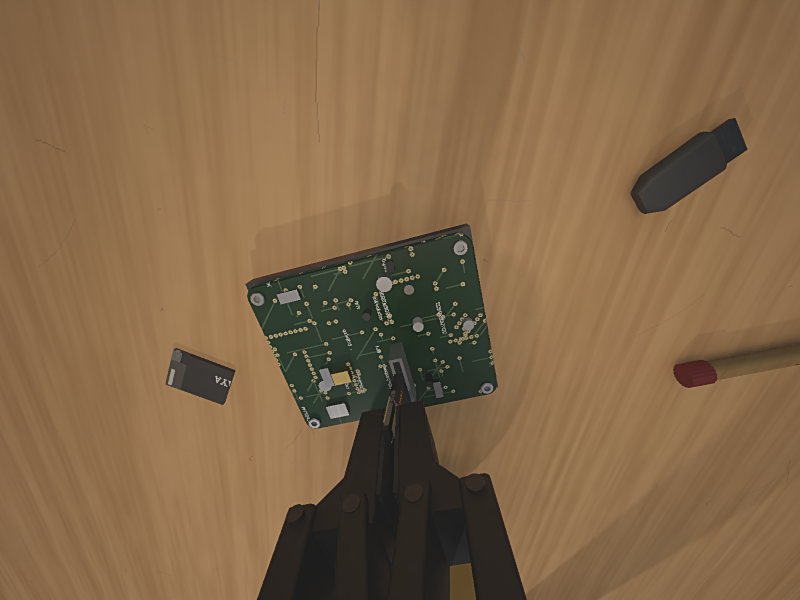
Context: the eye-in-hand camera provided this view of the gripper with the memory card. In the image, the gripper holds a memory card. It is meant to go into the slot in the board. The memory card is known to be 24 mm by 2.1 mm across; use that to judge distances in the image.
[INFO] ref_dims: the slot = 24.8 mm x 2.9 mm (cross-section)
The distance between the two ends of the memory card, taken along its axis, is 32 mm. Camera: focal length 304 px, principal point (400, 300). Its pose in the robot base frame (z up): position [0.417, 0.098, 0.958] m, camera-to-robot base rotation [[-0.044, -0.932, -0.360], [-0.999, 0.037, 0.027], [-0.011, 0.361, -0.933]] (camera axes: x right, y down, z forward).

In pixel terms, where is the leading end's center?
(403, 397)
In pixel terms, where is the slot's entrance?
(403, 385)
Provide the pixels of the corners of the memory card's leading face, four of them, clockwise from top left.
(394, 373), (399, 372), (412, 420), (408, 420)
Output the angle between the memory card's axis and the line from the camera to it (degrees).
37°
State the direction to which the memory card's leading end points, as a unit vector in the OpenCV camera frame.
[0.11, -0.32, 0.94]
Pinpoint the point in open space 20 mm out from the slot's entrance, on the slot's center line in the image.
(403, 418)
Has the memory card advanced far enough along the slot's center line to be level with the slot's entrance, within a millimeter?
no
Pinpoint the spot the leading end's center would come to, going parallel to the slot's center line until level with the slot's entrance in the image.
(403, 389)
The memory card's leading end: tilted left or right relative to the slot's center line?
right
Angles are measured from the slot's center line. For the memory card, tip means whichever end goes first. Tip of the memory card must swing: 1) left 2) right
1
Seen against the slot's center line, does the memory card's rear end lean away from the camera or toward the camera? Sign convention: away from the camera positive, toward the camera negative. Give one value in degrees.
-2
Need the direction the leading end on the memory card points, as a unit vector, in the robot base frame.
[-0.05, -0.10, -0.99]
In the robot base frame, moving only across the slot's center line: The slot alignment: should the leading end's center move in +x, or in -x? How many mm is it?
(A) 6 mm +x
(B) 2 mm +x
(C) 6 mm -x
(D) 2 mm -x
B
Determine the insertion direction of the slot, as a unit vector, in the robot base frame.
[0.00, 0.00, -1.00]
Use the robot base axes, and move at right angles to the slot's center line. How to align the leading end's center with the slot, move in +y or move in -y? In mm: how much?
0 mm
